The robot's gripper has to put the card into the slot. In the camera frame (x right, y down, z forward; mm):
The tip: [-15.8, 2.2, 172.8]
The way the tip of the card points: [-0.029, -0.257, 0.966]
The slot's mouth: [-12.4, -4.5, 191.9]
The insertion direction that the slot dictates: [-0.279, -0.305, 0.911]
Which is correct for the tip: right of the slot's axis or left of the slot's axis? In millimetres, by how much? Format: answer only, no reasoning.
8.9 mm left

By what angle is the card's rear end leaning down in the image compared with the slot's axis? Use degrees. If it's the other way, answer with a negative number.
-4

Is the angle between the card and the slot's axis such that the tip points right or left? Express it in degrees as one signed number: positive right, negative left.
15

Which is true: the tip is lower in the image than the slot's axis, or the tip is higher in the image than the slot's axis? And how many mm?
0.3 mm lower
